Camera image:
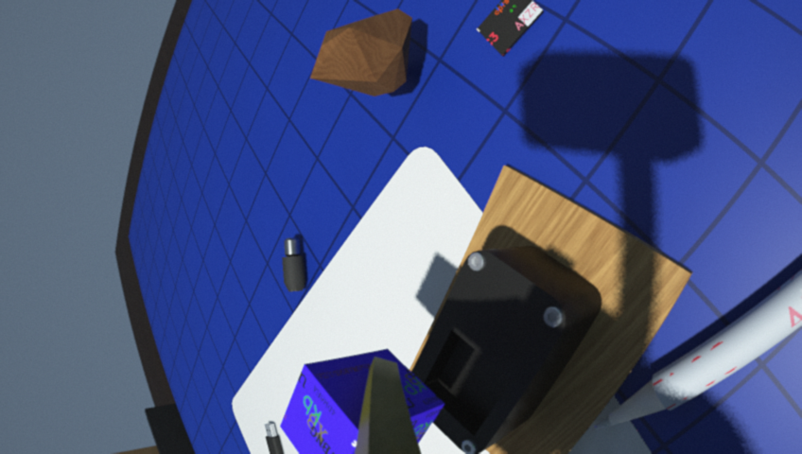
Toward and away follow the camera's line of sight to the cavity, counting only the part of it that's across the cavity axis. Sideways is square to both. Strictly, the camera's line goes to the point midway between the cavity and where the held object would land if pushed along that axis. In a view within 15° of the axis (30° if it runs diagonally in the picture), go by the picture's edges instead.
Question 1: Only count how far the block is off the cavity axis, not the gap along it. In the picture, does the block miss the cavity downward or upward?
It misses upward in the picture.
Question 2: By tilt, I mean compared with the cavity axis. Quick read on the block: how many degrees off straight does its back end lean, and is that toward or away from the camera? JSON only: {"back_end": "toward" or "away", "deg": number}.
{"back_end": "toward", "deg": 3.2}
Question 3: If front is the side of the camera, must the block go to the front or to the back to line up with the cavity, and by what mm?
To the front, 1.4 mm.
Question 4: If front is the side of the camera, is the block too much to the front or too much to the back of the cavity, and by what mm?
Too much to the back, 1.4 mm.
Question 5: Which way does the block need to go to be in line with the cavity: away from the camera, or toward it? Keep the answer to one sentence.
It needs to go toward the camera.
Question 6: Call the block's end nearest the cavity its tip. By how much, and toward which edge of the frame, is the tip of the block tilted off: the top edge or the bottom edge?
1.9° toward the bottom edge
